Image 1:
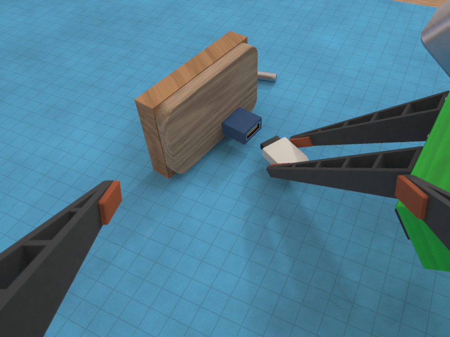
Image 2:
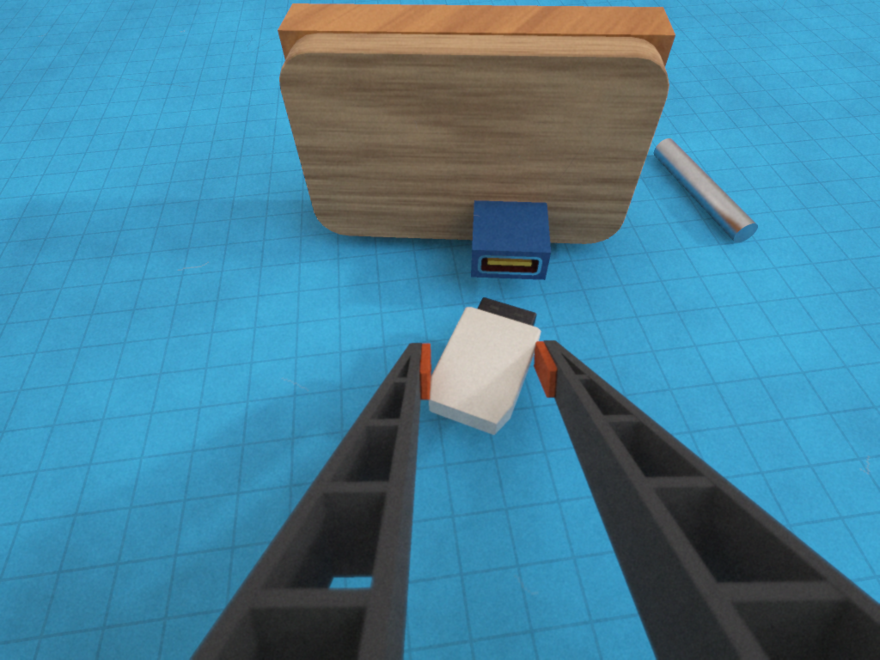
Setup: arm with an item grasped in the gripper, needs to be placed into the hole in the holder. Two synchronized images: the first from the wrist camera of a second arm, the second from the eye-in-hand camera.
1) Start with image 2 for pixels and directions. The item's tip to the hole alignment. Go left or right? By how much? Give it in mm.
0.4 mm right
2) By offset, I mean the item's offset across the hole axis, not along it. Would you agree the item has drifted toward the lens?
No
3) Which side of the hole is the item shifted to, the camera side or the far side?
The far side, 3.3 mm.
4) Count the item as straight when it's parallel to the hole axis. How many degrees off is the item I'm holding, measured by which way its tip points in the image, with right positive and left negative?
19°
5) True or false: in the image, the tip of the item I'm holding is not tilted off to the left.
True
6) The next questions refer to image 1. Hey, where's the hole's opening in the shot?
[253, 130]
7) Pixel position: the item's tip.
[268, 141]
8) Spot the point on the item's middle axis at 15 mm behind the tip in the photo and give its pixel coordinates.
[280, 152]
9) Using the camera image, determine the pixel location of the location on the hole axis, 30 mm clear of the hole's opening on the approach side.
[285, 146]
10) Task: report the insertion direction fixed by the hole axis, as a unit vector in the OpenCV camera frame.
[-0.79, -0.44, 0.44]
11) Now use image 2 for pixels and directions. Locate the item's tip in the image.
[508, 309]
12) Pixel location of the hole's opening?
[509, 265]
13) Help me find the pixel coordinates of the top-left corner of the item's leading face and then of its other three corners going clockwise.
[482, 296], [537, 312], [535, 323], [481, 307]
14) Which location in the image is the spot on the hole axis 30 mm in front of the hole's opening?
[510, 345]
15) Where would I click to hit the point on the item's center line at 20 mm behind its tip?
[485, 362]
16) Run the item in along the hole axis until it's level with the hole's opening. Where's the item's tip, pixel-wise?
[508, 272]
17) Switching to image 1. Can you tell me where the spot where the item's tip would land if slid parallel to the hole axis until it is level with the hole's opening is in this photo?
[253, 134]
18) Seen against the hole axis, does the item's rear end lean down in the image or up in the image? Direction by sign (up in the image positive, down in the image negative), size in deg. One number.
-14
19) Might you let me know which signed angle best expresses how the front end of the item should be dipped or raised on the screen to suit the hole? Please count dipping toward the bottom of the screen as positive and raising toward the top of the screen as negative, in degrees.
+14°
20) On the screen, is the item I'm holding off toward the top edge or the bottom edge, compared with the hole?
bottom
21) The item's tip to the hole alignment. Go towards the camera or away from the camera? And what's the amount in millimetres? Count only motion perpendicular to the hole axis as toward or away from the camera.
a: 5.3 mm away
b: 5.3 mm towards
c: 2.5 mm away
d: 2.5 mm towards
d
